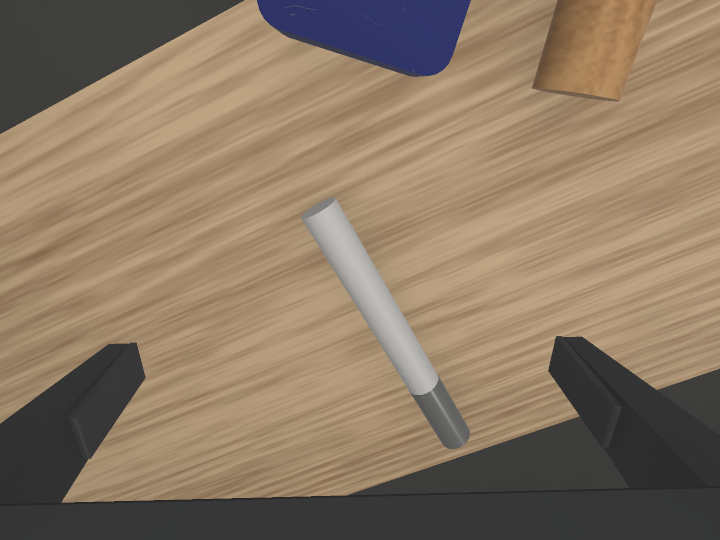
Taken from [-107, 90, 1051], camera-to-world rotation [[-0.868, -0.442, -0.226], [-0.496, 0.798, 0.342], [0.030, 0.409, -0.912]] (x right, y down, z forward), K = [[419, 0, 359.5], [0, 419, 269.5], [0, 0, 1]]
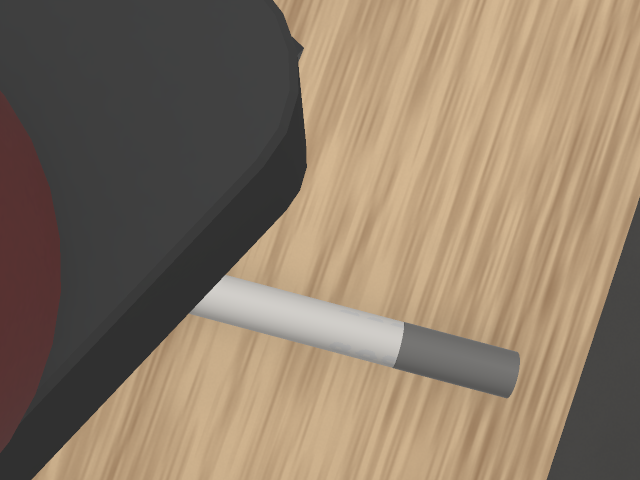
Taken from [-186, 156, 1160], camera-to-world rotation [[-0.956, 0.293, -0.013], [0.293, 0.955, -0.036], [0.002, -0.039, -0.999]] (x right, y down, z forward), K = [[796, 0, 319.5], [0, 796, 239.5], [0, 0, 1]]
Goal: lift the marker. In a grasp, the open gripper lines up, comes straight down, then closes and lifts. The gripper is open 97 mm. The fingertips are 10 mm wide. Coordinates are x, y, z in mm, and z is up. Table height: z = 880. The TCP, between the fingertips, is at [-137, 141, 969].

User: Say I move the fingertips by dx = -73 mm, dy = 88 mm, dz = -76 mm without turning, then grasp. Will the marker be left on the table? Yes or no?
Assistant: Yes

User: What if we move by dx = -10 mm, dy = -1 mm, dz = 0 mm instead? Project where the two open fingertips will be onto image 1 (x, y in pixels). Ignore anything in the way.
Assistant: [184, 371] and [585, 365]

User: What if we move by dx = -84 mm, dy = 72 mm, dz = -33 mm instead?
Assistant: [323, 519] and [556, 513]

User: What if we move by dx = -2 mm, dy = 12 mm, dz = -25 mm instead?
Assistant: [172, 342] and [493, 337]

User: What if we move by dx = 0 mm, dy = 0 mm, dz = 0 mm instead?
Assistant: [141, 360] and [551, 354]

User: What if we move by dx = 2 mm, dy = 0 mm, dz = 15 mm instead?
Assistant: [99, 402] and [577, 393]

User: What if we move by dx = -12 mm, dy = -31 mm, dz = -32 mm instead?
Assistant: [268, 230] and [602, 227]

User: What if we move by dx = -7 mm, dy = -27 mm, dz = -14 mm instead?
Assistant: [228, 259] and [616, 255]

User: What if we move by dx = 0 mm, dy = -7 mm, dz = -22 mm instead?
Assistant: [186, 291] and [532, 287]
